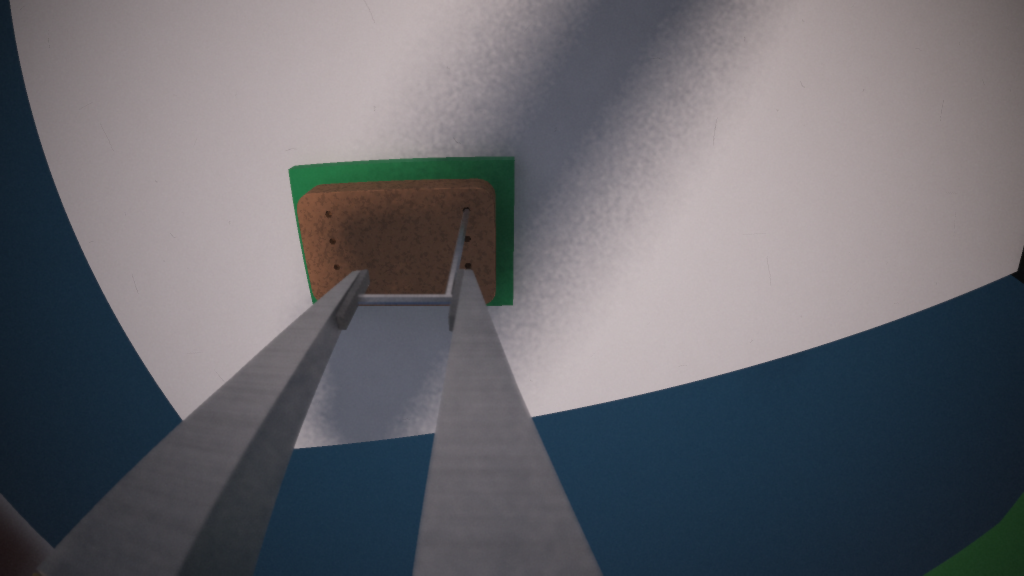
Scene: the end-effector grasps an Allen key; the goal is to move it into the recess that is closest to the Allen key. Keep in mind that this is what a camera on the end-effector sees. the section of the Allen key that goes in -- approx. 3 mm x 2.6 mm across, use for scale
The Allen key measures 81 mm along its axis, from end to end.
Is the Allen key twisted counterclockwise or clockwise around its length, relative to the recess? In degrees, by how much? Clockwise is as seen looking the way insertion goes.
Unclear from this view: somewhere between 15 deg clockwise and 23 deg counterclockwise. I'd look again from closer, or from another side.

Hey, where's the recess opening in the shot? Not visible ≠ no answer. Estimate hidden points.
(466, 210)

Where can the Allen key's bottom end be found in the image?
(466, 211)

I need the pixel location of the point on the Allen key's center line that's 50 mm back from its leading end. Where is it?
(456, 257)

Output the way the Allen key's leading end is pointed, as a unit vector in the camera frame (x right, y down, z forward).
[-0.03, -0.48, 0.88]

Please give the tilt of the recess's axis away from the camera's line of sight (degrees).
19 deg

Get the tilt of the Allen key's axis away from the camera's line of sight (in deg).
19 deg

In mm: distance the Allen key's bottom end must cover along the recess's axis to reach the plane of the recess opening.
1.3 mm

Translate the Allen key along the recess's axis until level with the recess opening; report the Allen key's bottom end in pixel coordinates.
(466, 210)

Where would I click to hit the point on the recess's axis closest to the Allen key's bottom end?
(466, 211)
